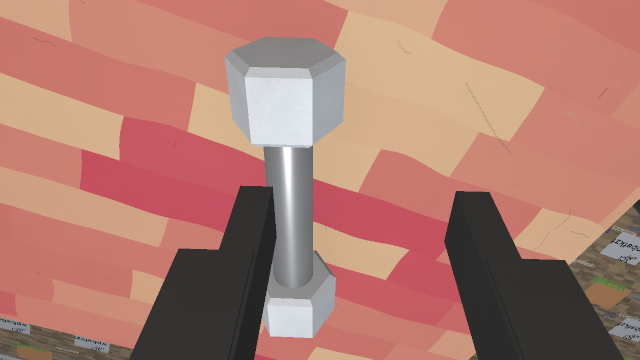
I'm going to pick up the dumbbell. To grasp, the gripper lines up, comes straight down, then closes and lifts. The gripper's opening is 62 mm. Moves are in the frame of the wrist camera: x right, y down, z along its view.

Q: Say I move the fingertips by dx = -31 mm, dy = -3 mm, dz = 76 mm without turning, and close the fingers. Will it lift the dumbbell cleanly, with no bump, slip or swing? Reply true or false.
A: true

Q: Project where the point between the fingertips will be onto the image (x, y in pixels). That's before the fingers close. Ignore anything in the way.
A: [290, 197]

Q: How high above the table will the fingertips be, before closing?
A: 18 mm

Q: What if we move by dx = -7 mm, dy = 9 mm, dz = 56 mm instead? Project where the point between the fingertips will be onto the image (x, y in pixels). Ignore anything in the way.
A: [336, 222]

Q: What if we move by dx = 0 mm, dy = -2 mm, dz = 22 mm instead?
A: [356, 204]
